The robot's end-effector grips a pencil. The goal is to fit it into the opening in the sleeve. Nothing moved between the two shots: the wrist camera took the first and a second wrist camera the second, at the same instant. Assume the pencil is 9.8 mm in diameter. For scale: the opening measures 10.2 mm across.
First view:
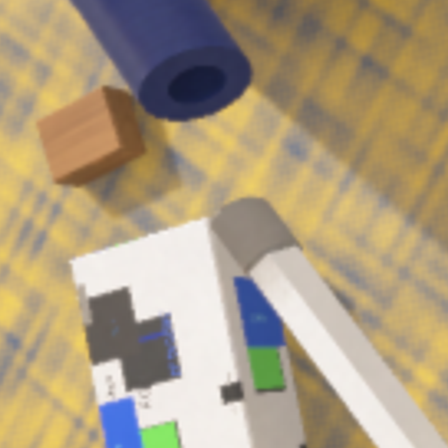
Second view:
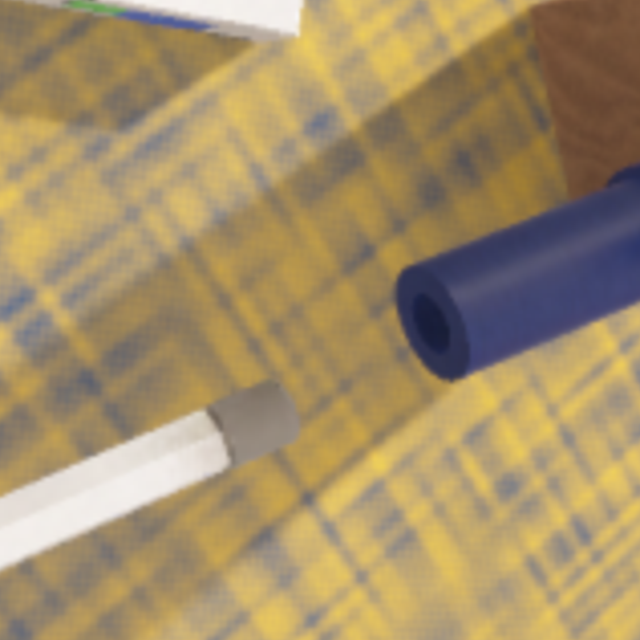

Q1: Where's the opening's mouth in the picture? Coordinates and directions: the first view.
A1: [197, 84]
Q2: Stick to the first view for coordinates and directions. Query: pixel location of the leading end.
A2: [237, 211]
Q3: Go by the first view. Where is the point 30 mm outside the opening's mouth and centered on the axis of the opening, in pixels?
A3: [283, 208]
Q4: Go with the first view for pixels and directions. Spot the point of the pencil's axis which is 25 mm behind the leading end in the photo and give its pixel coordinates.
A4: [321, 323]
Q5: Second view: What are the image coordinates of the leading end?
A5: [286, 407]
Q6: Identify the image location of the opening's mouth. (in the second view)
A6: [430, 323]
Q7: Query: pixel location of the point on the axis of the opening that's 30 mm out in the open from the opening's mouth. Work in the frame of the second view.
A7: [267, 391]
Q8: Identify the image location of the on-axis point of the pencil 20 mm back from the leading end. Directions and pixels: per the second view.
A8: [163, 462]
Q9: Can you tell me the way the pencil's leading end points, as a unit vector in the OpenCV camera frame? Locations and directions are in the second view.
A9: [0.91, -0.37, 0.21]
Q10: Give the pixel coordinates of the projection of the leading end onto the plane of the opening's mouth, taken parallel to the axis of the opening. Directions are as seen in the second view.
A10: [470, 331]
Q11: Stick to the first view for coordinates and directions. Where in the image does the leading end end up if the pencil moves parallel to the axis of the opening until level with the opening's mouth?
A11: [142, 72]
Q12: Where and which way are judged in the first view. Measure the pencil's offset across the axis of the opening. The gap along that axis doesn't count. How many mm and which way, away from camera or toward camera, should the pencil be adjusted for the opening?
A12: 9 mm away from the camera.
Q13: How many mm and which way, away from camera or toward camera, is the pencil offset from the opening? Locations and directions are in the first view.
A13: 9 mm toward the camera.
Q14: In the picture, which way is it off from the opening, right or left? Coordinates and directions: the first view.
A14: left
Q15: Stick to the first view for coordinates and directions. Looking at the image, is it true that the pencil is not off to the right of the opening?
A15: Yes
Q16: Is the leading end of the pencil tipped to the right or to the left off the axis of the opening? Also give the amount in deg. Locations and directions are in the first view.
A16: 2 degrees left
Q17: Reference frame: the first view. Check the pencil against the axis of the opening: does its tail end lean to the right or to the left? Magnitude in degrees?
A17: 2 degrees right
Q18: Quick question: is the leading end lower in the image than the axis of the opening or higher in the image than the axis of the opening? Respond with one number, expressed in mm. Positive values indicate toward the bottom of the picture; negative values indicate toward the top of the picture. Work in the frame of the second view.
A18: 3
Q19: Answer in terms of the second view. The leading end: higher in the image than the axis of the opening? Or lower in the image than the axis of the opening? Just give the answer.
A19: Lower
